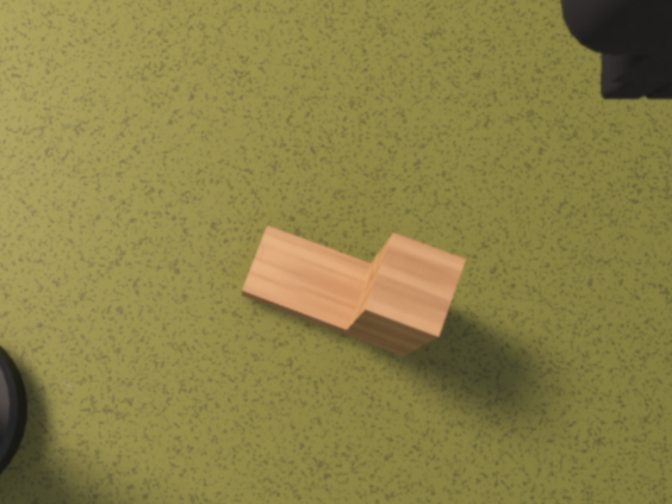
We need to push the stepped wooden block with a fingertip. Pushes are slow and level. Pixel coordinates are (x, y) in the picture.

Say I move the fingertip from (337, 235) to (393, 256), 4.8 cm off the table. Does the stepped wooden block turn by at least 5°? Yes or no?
Yes

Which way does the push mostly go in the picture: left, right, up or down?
right
